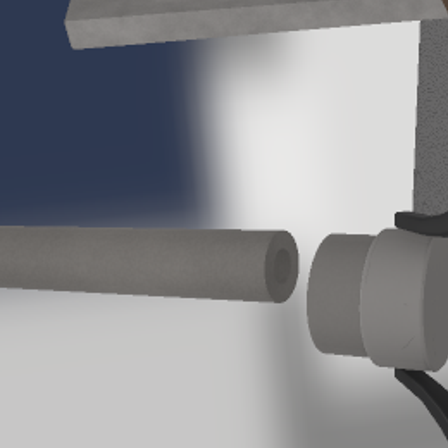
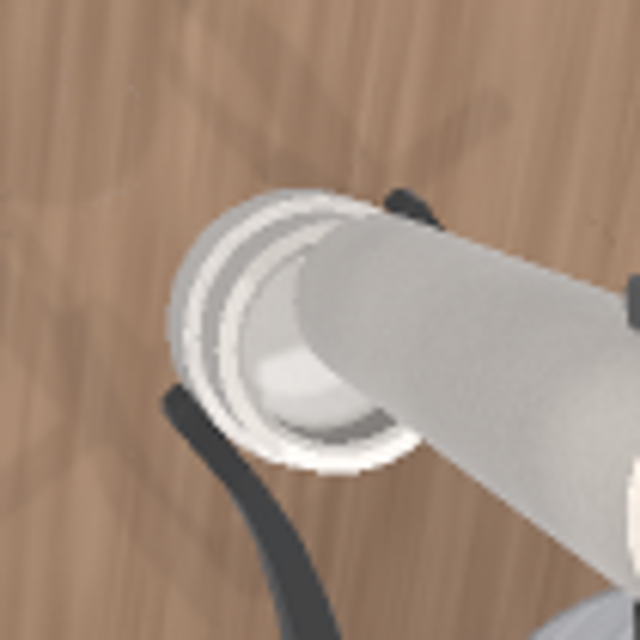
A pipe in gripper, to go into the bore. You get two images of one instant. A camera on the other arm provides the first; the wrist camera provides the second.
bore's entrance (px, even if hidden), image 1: (331,292)
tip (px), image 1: (282,266)
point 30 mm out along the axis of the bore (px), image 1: (208,284)
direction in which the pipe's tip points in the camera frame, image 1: [0.93, -0.02, -0.37]
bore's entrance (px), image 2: (343,346)
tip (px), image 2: (378,298)
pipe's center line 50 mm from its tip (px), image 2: (498,363)
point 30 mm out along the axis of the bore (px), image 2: (413,388)
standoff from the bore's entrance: 13.8 mm
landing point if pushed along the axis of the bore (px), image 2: (347,283)
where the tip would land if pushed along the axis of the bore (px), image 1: (339,269)

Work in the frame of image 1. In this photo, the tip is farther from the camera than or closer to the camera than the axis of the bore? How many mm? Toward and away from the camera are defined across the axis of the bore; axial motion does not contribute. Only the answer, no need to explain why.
farther, 3.6 mm

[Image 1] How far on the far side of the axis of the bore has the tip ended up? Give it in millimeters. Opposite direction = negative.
3.6

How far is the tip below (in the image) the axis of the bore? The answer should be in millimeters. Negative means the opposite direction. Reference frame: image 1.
-5.0

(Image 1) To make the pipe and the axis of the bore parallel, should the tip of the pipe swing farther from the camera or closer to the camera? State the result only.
farther

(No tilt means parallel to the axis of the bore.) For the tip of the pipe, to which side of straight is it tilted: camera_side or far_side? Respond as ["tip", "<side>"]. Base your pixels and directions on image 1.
["tip", "camera_side"]
